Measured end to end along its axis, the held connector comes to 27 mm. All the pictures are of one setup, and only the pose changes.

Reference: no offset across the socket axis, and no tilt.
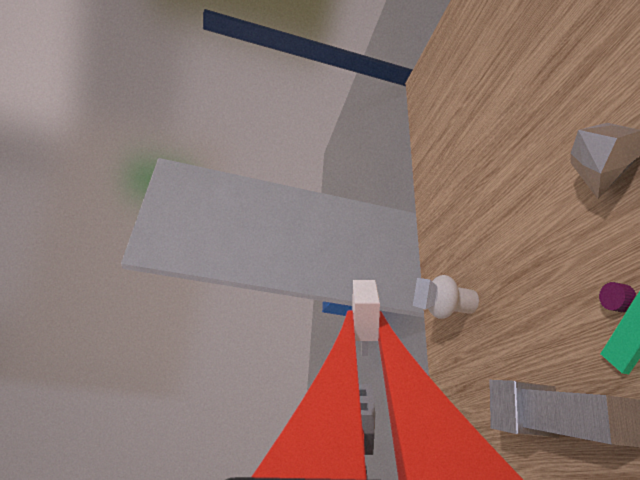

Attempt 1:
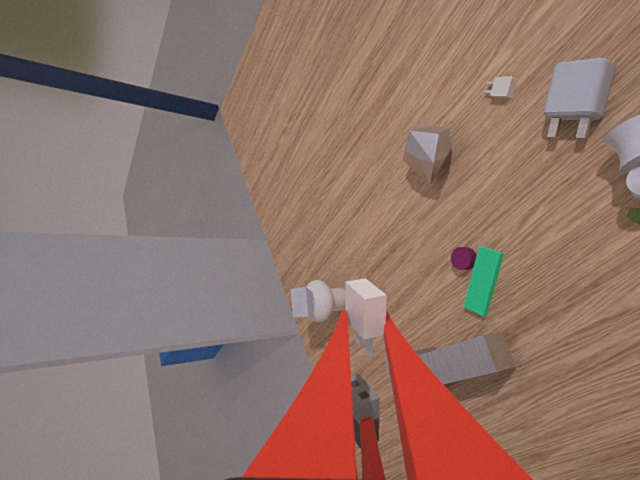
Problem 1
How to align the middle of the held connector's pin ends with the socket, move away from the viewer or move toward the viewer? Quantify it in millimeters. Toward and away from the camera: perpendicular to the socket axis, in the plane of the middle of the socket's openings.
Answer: 3.2 mm away
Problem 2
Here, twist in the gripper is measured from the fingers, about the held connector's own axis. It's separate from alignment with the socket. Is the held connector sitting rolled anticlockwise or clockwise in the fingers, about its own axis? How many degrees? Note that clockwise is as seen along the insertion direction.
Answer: 22 deg anticlockwise
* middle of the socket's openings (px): x=358, y=388
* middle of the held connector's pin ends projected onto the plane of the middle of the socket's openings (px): x=364, y=393

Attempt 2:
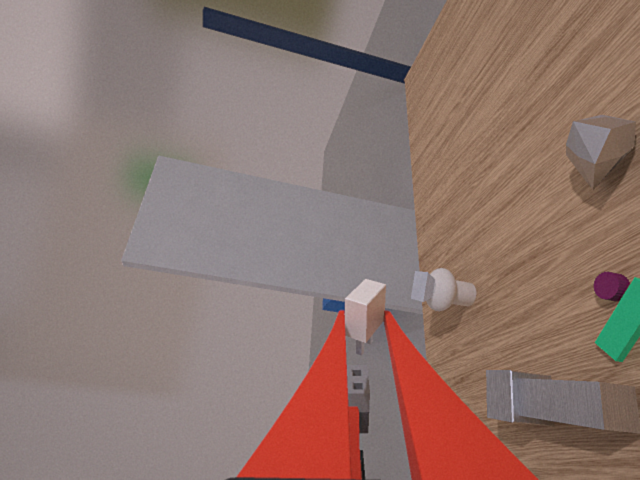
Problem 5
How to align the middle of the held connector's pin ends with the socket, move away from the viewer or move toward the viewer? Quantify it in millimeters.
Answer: 6.4 mm away
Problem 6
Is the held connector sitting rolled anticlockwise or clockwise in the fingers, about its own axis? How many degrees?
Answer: 30 deg clockwise
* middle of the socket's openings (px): x=357, y=378
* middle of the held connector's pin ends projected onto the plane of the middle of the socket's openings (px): x=363, y=389

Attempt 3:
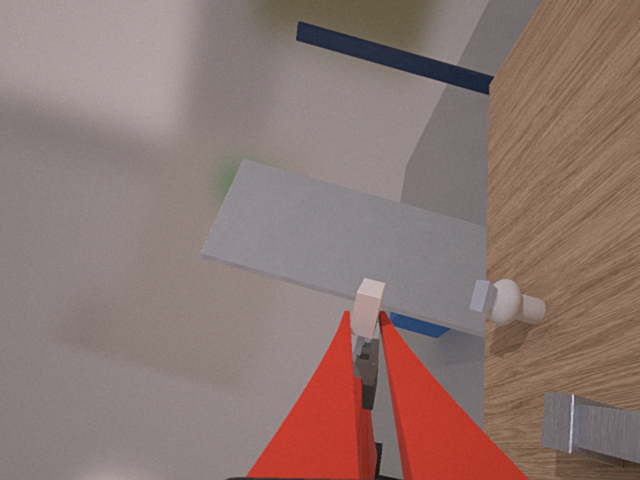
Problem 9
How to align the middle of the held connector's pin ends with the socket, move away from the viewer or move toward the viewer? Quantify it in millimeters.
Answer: 5.7 mm away
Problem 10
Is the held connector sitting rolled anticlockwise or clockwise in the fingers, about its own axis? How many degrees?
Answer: 13 deg clockwise
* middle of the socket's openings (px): x=365, y=349
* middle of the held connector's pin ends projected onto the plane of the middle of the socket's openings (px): x=359, y=358

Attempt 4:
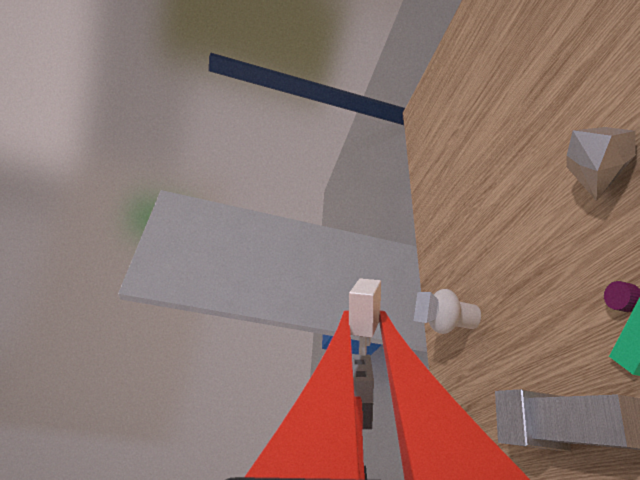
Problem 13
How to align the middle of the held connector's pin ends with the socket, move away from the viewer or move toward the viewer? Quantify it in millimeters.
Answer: 0.8 mm away
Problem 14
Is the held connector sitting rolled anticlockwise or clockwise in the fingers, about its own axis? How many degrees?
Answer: 16 deg clockwise
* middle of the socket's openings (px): x=360, y=367
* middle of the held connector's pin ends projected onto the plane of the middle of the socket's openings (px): x=364, y=368
